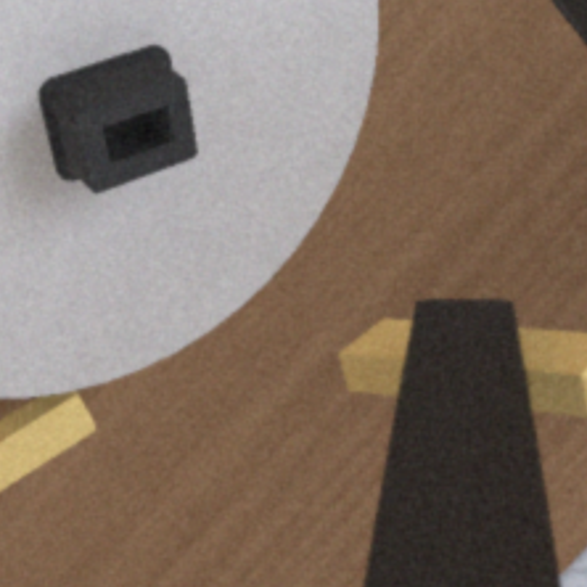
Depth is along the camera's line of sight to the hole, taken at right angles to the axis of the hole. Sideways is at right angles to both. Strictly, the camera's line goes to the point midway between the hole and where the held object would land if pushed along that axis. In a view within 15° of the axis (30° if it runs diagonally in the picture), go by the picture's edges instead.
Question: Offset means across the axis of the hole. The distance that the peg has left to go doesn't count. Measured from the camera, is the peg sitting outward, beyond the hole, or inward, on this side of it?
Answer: Inward

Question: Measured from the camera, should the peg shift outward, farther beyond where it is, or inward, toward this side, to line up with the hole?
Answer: Outward

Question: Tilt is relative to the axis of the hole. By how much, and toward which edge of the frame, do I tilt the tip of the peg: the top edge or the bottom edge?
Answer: 27° toward the top edge
